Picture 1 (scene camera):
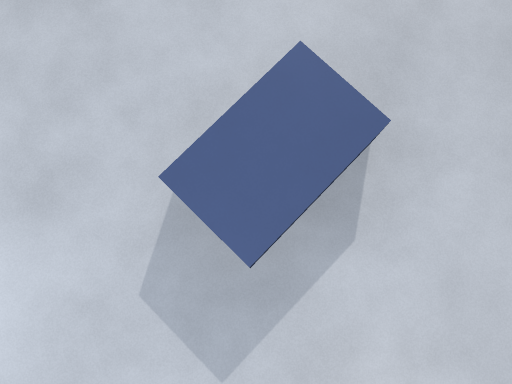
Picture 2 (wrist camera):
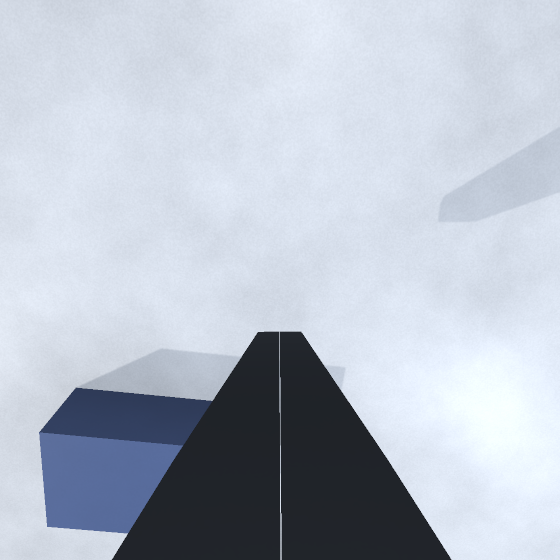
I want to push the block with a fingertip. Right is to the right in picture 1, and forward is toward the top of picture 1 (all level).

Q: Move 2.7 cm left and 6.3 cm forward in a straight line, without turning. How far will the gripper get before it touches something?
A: All the way
